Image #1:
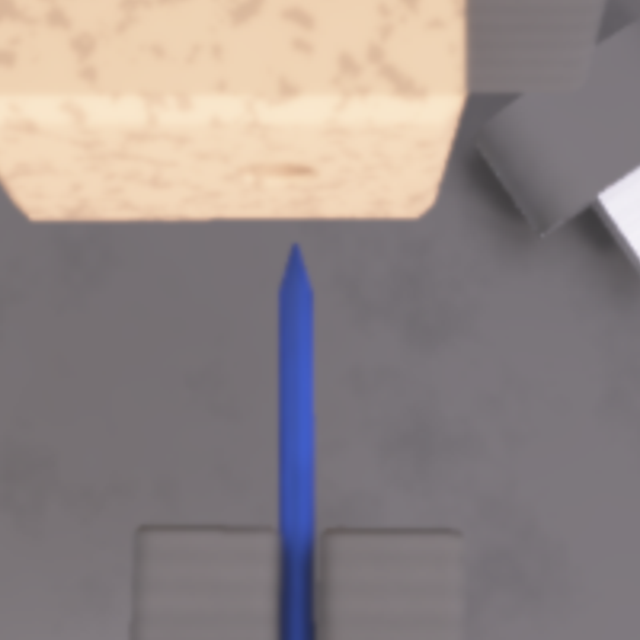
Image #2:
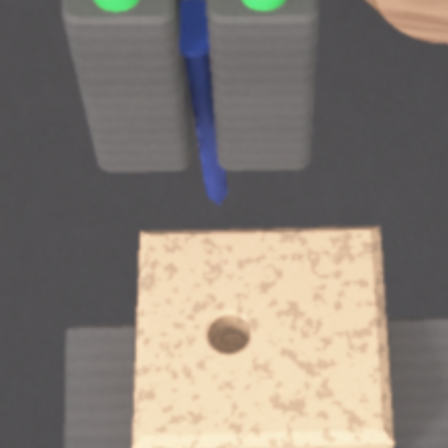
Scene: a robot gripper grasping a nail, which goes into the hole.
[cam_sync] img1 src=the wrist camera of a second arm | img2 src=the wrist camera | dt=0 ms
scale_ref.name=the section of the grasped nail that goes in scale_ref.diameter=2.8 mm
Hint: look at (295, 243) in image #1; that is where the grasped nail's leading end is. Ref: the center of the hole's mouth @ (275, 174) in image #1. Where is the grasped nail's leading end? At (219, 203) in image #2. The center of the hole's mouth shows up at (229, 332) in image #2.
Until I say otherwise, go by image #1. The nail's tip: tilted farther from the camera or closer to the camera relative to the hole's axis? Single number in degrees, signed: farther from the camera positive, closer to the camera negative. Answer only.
8
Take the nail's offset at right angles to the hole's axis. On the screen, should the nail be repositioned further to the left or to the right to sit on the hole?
It should be repositioned further to the left.
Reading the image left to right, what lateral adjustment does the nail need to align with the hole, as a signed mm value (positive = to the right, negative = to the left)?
-1.5 mm
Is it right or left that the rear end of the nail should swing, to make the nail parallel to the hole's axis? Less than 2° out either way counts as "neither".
neither
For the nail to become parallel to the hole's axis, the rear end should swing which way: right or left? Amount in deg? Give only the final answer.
0°
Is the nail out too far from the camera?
Yes
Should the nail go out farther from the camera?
No
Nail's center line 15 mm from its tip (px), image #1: (296, 431)
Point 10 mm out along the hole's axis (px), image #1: (275, 318)
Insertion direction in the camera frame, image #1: [-0.01, -0.99, 0.14]
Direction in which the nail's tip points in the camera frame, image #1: [-0.01, -0.96, 0.27]
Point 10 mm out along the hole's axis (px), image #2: (225, 296)
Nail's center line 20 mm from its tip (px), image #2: (208, 134)
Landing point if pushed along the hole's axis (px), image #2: (219, 208)
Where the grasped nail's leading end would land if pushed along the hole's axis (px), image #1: (295, 228)
